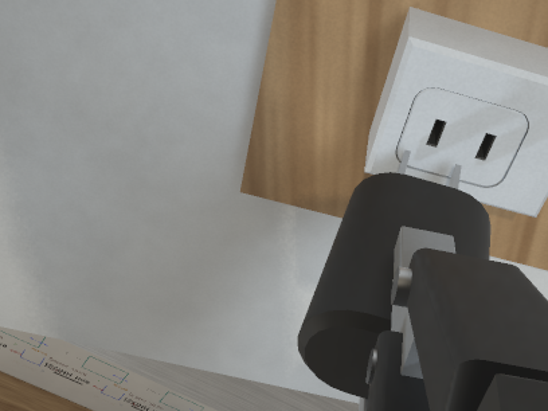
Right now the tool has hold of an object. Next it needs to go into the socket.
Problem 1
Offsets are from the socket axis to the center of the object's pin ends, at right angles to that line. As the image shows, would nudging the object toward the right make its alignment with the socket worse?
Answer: No
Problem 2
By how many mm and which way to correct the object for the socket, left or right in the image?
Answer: 8.0 mm right
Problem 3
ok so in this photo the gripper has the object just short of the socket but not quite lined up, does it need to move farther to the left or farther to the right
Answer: farther to the right
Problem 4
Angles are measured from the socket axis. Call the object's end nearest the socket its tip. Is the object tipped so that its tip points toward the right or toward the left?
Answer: Its tip points toward the right.
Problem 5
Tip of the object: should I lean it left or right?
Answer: Left.
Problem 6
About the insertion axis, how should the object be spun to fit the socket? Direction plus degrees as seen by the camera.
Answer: CW 4.1°
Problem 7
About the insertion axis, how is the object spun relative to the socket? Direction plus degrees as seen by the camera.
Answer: CCW 4.1°
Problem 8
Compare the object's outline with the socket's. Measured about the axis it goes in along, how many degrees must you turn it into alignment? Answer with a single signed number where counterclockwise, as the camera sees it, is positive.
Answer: -4.1 degrees
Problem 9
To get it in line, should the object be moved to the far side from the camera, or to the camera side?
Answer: To the camera side, 5.2 mm.
